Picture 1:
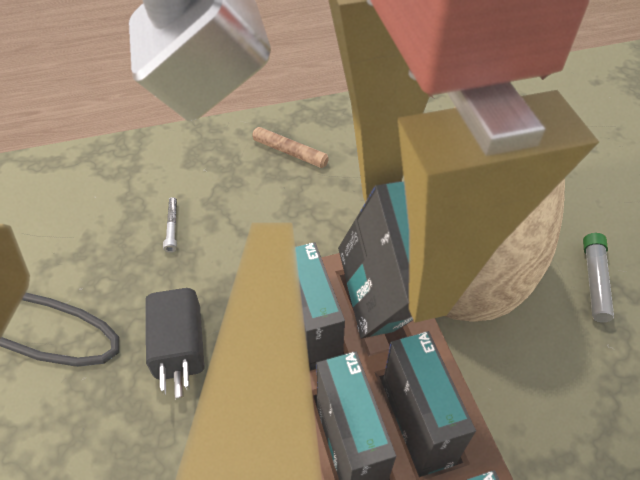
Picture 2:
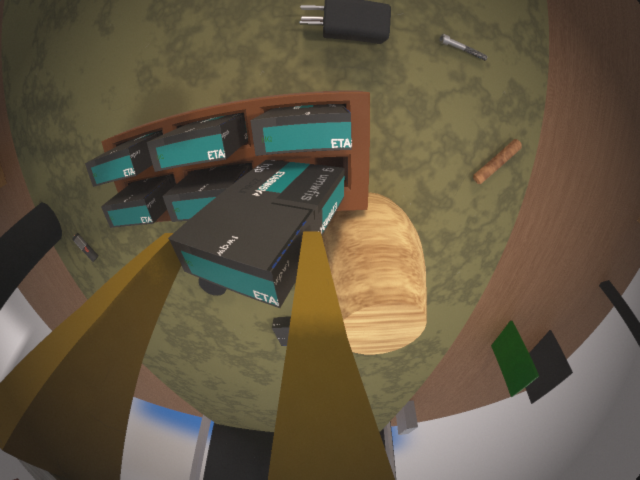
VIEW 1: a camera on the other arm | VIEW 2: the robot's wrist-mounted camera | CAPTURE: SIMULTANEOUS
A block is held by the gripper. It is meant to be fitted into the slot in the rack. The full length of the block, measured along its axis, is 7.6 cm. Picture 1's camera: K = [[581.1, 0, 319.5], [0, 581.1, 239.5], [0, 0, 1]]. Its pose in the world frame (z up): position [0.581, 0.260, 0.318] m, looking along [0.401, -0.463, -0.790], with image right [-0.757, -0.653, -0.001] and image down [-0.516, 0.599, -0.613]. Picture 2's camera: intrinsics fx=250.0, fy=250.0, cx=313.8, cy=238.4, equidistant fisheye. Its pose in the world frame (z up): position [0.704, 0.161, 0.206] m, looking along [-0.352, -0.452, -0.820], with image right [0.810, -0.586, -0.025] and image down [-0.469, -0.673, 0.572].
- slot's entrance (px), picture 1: [373, 305]
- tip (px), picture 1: [366, 289]
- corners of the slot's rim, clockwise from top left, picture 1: [339, 273], [376, 264], [410, 340], [370, 352]
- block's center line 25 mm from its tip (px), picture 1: [379, 275]
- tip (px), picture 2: [303, 177]
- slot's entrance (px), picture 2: [309, 174]
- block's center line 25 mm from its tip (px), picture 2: [283, 199]
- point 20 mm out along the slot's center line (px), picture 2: [308, 186]
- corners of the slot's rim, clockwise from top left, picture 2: [269, 161], [348, 157], [348, 188], [273, 191]
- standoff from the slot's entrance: 22 mm
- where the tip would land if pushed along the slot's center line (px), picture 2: [305, 165]
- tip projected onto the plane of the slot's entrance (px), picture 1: [363, 311]
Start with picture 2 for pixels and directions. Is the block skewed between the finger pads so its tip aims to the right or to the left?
right
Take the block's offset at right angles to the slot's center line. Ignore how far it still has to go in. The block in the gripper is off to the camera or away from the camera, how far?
To the camera, 6 mm.
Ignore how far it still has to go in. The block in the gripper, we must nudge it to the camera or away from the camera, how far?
Away from the camera, 6 mm.
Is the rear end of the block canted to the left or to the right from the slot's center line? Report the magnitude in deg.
19 deg left
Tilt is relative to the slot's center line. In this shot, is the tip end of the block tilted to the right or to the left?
It's tilted to the right.
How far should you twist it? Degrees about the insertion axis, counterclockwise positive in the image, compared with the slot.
+2
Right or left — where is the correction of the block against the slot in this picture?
Right
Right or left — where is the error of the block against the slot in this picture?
Left
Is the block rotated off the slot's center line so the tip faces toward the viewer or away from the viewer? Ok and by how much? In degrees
8 deg toward
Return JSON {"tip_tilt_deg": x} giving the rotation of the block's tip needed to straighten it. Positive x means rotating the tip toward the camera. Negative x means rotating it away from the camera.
{"tip_tilt_deg": -8}
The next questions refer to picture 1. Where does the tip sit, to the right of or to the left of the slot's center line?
left
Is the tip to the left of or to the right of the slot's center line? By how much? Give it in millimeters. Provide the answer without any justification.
5 mm left
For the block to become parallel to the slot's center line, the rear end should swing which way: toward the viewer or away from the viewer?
away
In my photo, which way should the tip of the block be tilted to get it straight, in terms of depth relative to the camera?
Toward the camera
